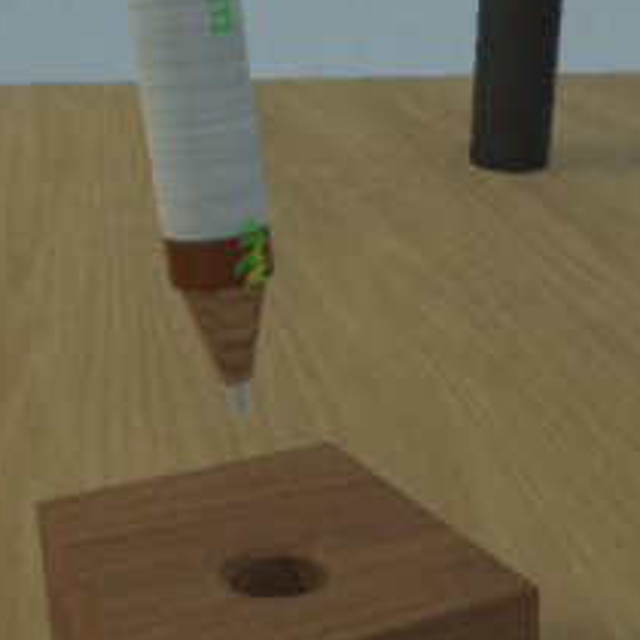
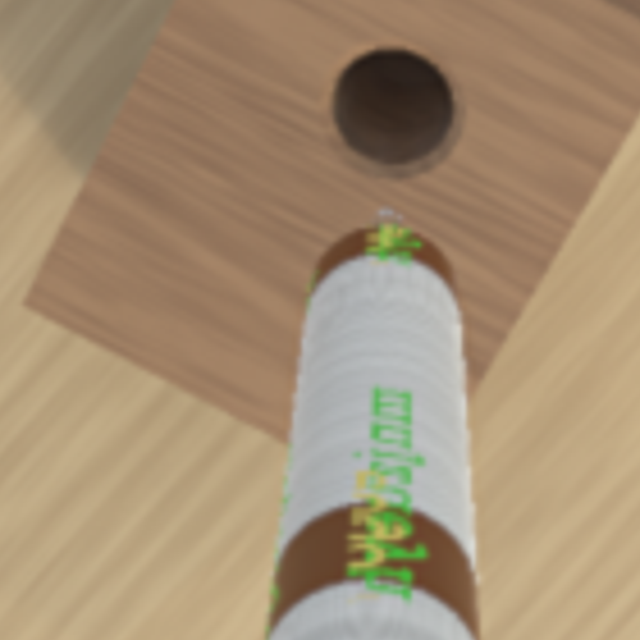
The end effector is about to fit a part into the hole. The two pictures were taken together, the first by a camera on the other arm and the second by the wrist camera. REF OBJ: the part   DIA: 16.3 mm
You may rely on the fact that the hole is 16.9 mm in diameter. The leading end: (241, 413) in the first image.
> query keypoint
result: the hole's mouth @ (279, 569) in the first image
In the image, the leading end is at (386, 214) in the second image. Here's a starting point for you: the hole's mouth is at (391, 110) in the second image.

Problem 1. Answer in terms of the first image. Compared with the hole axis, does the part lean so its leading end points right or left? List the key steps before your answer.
Leading end at (241, 413)
50 mm back along its center line: (197, 100)
If it were straight, that would be at (218, 96)
The difference has a component of 20.9 px left
At about 6.77 px/mm, that's 20.9 / 6.77 = 3.1 mm
Its rear end leans asin(3.1 / 50) = 4° that way, so its leading end points right
Answer: right
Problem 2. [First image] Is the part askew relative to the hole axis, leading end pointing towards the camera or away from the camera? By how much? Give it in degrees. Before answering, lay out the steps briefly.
If it were straight, the part would be seen about 72° from end-on
It's seen about 68° from end-on
Its rear end leans 72 - 68 = 4° towards the camera, so its leading end points away from the camera
Answer: away, 4 degrees
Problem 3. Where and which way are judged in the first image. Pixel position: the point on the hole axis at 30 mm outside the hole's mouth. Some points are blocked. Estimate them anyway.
(268, 396)
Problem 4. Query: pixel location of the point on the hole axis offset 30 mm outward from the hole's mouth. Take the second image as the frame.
(367, 190)
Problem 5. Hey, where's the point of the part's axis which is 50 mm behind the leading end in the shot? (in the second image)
(379, 417)
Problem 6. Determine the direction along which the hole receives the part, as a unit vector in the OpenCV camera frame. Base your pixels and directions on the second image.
[0.11, -0.24, 0.97]
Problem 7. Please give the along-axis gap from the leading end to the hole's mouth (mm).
27.2 mm
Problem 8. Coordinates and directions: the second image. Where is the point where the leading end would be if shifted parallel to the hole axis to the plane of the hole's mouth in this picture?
(406, 139)
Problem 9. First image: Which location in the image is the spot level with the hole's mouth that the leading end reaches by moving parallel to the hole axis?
(252, 568)
